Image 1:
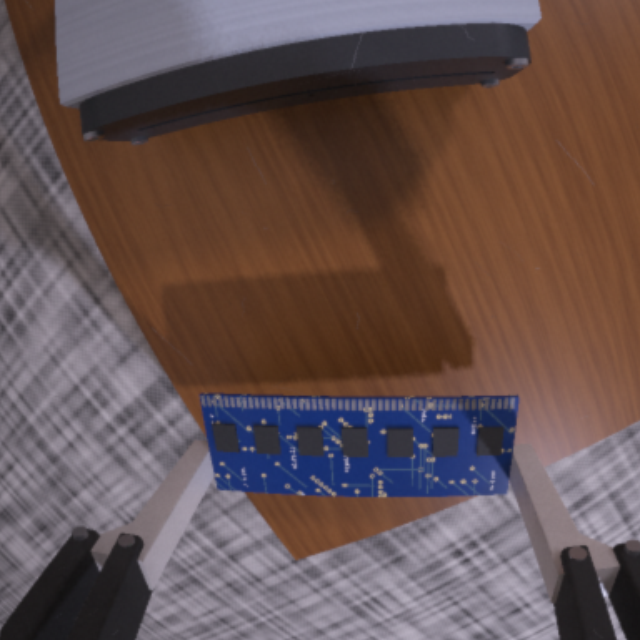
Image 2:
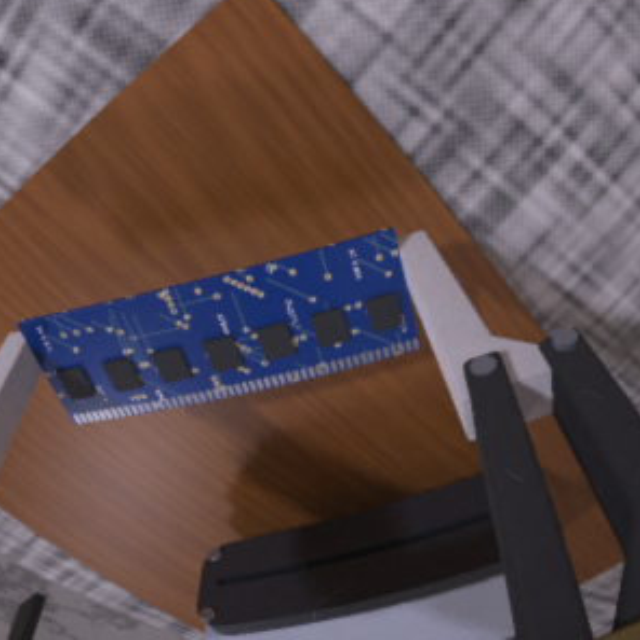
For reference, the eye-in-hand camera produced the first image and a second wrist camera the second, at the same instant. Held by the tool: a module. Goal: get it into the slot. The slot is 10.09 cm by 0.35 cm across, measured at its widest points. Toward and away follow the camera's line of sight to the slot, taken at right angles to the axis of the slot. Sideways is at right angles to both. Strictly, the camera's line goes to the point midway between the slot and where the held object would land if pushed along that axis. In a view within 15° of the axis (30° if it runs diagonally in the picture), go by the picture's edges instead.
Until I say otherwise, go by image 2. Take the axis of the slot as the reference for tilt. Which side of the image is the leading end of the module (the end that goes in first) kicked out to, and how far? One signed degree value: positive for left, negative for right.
7°

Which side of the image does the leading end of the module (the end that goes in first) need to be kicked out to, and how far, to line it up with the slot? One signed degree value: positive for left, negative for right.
-7°

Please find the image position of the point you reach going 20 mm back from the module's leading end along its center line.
[215, 336]

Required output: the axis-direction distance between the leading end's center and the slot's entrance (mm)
88.5

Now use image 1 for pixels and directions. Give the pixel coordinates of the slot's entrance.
[308, 91]

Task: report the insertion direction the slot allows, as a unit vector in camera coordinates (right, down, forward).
[-0.12, -0.95, -0.30]

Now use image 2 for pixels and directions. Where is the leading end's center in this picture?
[239, 393]

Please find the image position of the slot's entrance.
[347, 556]

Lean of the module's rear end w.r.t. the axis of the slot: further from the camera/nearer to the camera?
Nearer

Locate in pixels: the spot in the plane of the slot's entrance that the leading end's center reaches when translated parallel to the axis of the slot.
[347, 558]

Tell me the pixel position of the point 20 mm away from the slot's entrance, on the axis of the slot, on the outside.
[328, 527]

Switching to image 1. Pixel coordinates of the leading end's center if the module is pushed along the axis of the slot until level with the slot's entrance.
[308, 91]

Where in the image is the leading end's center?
[355, 397]

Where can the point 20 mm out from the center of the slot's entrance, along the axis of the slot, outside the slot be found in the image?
[318, 163]

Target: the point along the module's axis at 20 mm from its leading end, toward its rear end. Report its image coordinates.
[357, 453]

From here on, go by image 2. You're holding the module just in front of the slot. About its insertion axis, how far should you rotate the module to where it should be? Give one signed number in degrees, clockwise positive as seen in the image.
+3°

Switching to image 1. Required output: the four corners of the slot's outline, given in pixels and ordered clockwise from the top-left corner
[138, 129], [492, 71], [489, 73], [143, 129]

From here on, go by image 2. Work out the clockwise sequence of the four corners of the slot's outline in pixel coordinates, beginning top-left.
[219, 578], [485, 511], [487, 519], [218, 585]
